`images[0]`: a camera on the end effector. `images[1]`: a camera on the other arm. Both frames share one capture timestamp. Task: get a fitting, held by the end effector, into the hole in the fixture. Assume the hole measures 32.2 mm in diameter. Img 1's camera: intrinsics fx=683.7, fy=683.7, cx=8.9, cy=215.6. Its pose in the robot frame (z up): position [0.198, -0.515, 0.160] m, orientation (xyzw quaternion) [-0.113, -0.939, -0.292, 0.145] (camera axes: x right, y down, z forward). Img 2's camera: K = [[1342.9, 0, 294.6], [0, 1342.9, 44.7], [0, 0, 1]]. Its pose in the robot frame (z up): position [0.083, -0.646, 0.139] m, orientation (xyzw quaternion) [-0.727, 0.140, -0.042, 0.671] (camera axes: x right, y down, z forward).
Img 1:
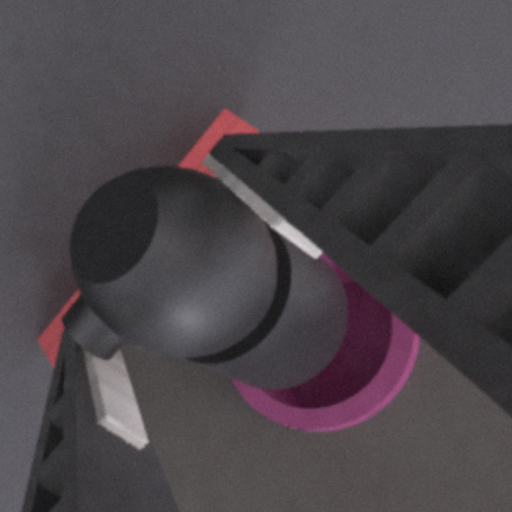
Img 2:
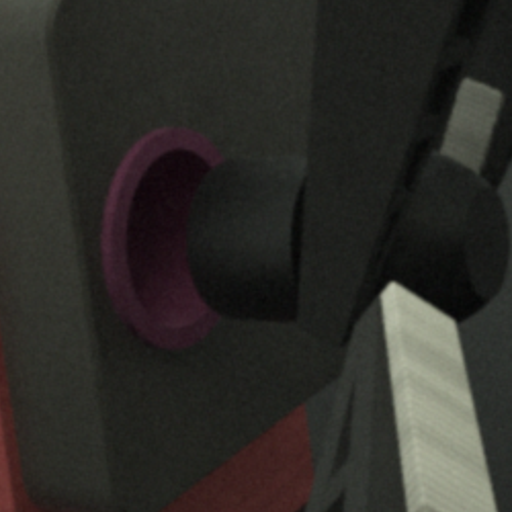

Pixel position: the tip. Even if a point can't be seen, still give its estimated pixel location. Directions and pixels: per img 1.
(277,318)
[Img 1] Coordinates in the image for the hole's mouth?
(308,328)
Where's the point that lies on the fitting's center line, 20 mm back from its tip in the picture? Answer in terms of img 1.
(219,287)
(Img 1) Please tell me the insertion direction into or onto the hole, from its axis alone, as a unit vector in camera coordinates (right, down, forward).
[0.74, 0.37, 0.56]
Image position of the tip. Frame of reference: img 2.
(230,237)
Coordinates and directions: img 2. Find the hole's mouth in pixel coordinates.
(181,237)
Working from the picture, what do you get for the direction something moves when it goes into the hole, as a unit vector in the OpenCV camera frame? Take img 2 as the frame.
[-0.85, 0.06, 0.52]
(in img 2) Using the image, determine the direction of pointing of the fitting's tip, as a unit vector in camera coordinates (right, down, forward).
[-0.85, 0.06, 0.52]
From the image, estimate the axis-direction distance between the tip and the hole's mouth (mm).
9.9 mm
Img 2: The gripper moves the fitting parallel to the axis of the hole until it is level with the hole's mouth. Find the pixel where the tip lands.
(185,237)
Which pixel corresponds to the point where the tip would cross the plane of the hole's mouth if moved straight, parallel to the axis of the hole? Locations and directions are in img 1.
(303,332)
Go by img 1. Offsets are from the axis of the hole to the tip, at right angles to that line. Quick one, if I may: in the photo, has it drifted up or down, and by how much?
Down, 1.2 mm
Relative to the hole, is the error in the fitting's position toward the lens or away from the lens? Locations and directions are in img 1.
Away from the lens
